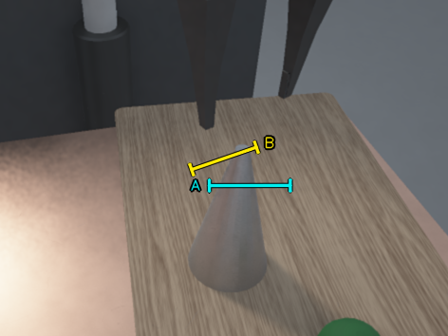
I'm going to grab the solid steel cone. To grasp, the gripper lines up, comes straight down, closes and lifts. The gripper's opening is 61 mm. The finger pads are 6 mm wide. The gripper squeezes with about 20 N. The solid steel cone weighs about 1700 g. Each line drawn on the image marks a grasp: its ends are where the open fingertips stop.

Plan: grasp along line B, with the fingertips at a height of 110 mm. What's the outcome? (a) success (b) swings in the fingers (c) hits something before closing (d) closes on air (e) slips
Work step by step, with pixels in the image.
Open fingertips: (191, 169) and (256, 147)
Way in: clear.
Between the pads: nothing. They close 5 mm to the side of it.
Answer: d
